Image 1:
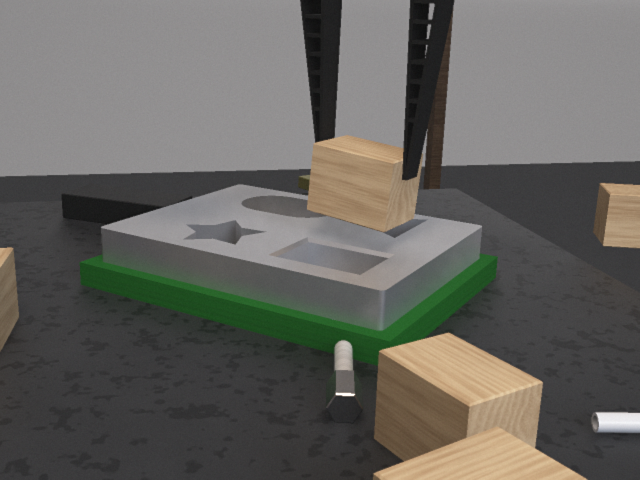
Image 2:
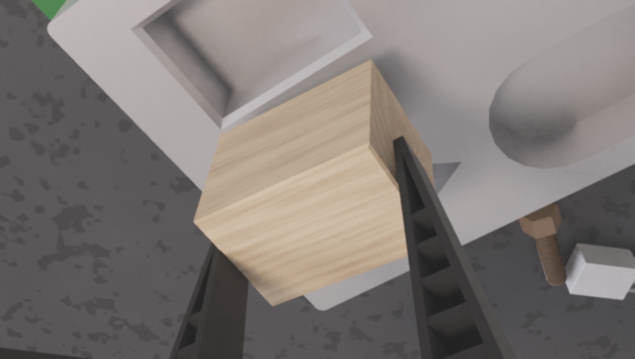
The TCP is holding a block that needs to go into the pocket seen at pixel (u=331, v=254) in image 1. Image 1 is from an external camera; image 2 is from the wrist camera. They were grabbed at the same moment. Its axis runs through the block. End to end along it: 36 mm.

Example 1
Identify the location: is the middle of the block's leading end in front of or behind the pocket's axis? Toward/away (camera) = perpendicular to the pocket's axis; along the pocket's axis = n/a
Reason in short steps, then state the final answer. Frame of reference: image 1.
Image 1: leading end at (360, 214), pocket at (331, 254)
Image 2: leading end at (325, 142), pocket at (251, 33)
Let g be the gap along the axis, d the offset away from image 1's camera, and s the offset to the right in image 1
s ≈ 13.8 mm
In image 1 it looks 21.6 mm out along the axis: 0.95 g + 0.31 d - 0.01 s = 21.6
In image 2 it looks 24.7 mm across the axis (right is positive): 0.96 d - 0.27 s = 24.7
Solving: g = 13.2 mm, d = 29.6 mm
Answer: behind
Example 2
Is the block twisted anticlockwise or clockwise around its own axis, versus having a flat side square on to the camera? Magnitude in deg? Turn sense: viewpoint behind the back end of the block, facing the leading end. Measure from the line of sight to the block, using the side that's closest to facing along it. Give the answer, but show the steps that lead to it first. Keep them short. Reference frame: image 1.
Across its leading end, its midline runs from (324, 204) to (398, 225)
Square to the camera, that would run from (318, 209) to (403, 220)
So it's rolled about 28° clockwise
Answer: clockwise, 28 degrees
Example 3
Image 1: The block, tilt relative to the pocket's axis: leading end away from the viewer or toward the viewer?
away
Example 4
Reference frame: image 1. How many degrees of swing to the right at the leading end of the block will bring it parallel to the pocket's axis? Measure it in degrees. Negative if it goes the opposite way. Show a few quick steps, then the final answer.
Leading end at (360, 214)
30 mm back along its center line: (367, 159)
If it were straight, that would be at (363, 159)
The difference has a component of 4.2 px to the right
At about 1.94 px/mm, that's 4.2 / 1.94 = 2.2 mm
Its back end leans asin(2.2 / 30) = 4° that way, so its leading end points to the left
Answer: 4
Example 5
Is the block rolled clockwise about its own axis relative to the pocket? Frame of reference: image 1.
yes
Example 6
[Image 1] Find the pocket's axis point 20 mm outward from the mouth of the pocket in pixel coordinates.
(333, 216)
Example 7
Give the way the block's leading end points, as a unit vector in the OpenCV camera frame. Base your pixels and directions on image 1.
[-0.10, 0.94, 0.33]
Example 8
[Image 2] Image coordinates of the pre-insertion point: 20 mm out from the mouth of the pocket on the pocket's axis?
(245, 68)
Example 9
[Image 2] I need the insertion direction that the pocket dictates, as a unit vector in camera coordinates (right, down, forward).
[0.00, -0.59, 0.81]
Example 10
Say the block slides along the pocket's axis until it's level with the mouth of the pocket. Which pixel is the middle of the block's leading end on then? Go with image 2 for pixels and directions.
(325, 117)
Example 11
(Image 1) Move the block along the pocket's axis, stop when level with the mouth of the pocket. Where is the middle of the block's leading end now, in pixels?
(359, 238)
